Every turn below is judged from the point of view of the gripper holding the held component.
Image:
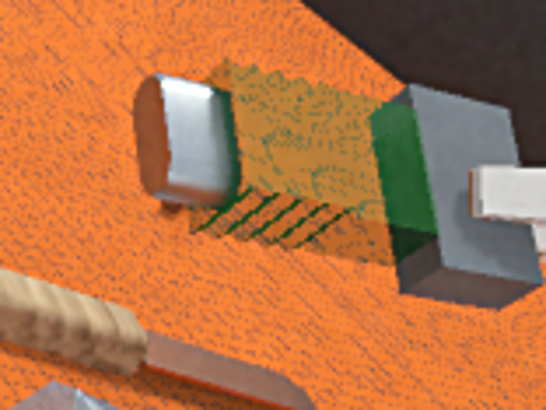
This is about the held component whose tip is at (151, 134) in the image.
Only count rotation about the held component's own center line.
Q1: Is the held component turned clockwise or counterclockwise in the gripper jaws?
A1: clockwise
